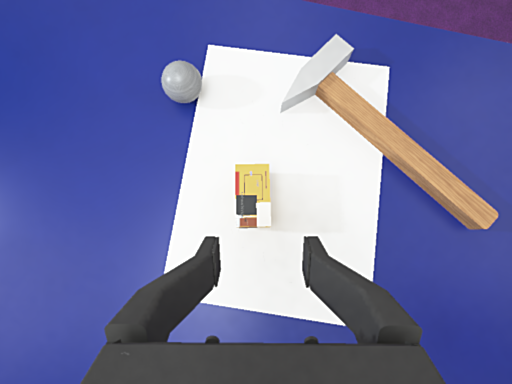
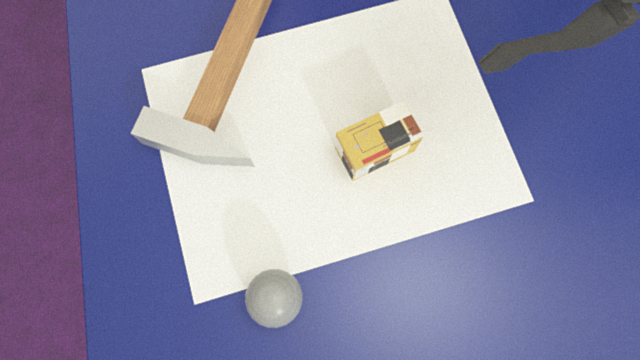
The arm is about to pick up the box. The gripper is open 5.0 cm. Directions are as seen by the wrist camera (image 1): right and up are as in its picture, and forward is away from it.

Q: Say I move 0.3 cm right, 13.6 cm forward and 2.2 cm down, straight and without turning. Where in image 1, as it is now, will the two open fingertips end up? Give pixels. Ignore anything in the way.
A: [238, 246] and [284, 246]

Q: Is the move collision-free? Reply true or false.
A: true

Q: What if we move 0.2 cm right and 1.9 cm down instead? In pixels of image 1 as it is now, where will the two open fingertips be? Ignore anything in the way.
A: [224, 284] and [306, 284]

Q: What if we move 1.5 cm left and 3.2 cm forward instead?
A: [204, 243] and [273, 243]
